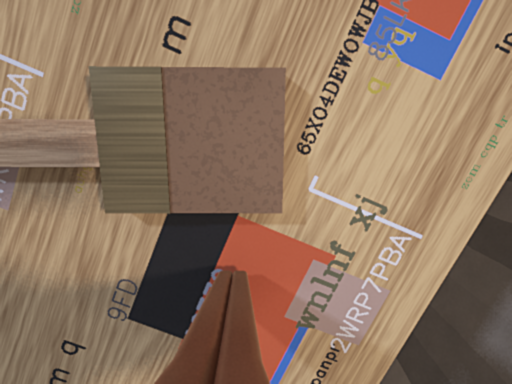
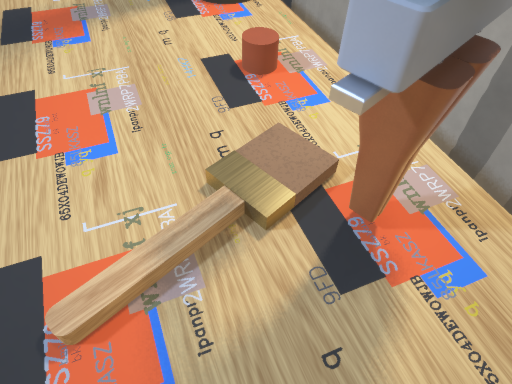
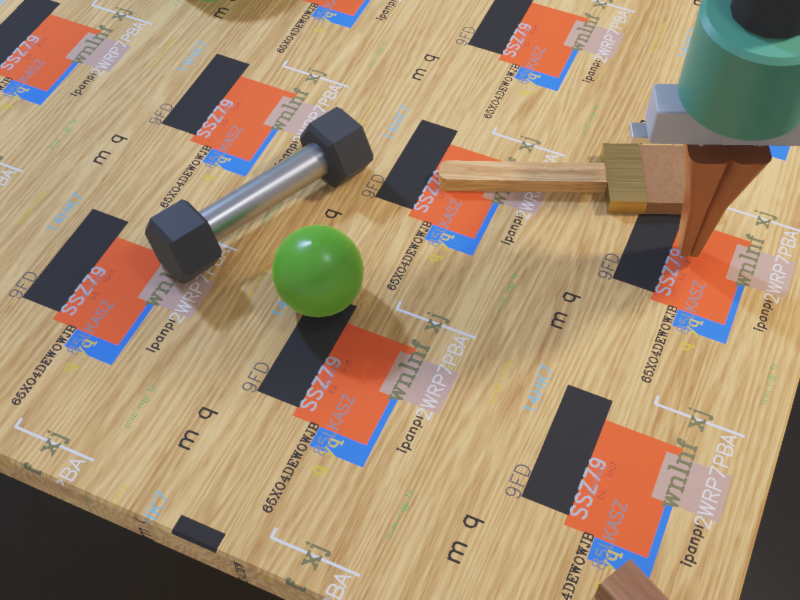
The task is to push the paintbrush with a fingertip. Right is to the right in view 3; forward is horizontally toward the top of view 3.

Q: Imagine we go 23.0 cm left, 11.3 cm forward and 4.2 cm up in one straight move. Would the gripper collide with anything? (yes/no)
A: no
